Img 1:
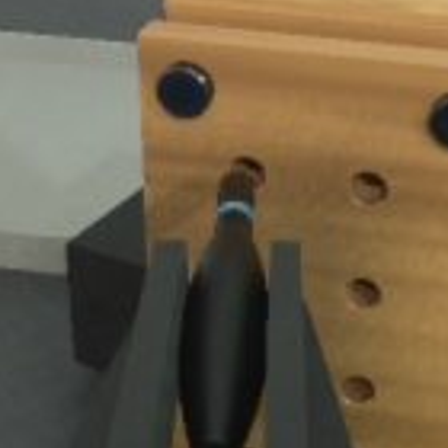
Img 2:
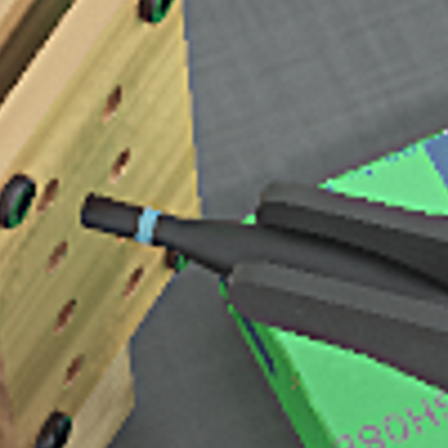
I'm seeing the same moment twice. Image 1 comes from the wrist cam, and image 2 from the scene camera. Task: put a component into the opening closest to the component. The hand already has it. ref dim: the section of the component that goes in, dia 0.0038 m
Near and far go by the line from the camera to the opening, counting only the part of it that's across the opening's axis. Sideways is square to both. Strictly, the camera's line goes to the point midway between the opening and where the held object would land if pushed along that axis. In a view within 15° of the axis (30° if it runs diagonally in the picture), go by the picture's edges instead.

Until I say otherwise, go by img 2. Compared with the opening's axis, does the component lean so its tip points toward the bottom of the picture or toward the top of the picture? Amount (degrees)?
Down, 12°
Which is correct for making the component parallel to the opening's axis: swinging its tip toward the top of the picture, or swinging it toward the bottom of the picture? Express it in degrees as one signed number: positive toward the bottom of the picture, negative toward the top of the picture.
-12
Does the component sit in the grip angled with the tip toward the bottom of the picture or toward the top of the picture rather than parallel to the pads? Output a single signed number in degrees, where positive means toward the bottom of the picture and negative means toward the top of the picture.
0
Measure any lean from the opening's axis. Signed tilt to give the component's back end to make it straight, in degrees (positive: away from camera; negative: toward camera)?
-5°
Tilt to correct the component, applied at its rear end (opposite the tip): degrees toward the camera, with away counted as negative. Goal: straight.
5°
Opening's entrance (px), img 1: x=246, y=174
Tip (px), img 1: x=237, y=185
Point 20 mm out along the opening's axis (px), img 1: x=193, y=268
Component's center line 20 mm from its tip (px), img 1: x=228, y=288
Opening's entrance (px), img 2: x=47, y=197
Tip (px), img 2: x=85, y=209
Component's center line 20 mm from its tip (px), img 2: x=257, y=256
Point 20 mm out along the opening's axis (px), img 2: x=201, y=277
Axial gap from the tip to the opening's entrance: 5 mm
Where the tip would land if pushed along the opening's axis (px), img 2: x=47, y=190
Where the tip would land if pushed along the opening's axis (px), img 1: x=248, y=165
